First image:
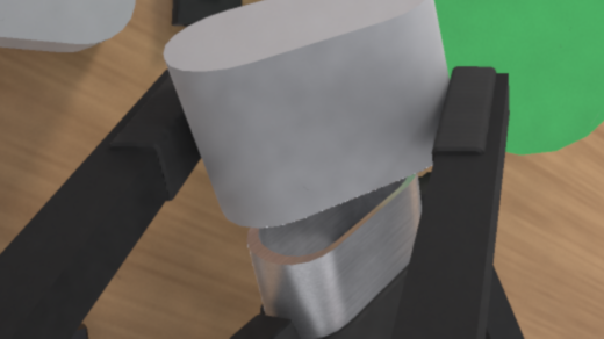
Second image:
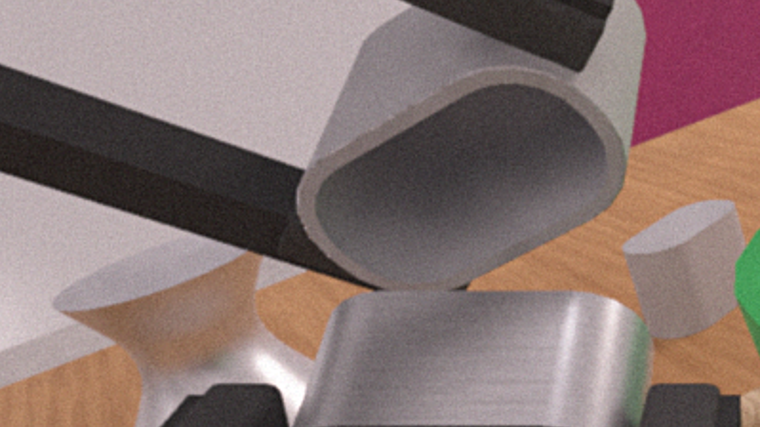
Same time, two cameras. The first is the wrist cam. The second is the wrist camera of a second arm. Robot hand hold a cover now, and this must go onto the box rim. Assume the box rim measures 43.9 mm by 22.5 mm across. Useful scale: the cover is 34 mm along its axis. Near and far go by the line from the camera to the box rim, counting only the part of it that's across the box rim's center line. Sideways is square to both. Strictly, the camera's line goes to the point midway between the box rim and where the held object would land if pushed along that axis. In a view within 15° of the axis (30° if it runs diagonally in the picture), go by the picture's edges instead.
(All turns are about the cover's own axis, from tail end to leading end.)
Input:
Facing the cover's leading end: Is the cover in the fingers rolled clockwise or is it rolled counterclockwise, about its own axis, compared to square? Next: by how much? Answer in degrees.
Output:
30 degrees clockwise
